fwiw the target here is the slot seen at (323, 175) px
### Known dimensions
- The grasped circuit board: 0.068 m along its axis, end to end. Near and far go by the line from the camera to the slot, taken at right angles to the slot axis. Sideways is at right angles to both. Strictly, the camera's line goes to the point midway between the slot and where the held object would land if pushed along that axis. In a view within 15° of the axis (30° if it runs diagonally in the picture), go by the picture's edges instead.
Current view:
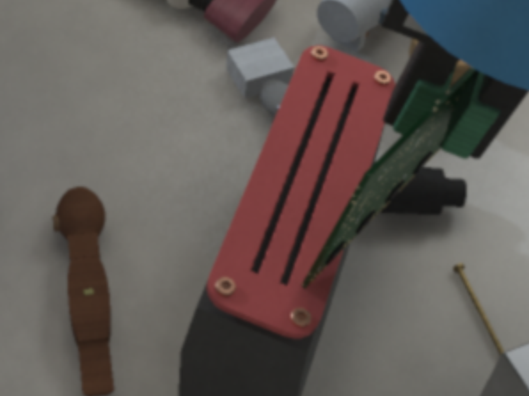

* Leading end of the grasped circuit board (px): (390, 197)
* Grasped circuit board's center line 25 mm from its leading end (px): (416, 156)
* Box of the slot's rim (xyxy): [281, 83, 359, 282]
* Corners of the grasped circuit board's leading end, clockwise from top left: (462, 118), (466, 121), (309, 285), (305, 281)
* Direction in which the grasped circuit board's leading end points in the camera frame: [-0.14, 0.49, 0.86]
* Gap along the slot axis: 5 mm
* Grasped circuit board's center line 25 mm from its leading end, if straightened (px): (418, 147)
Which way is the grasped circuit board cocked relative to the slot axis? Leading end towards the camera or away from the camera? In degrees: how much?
8° away
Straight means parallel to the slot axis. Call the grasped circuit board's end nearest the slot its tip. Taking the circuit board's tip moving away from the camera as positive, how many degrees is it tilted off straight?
8°
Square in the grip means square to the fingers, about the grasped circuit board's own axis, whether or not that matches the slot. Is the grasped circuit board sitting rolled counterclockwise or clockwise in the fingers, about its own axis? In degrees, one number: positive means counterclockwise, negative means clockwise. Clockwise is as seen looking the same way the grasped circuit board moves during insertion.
-22
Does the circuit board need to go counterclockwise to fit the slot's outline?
Yes
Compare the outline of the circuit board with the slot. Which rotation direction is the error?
Clockwise
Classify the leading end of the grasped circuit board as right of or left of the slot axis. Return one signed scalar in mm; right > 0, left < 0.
21
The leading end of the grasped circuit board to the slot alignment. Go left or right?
Left
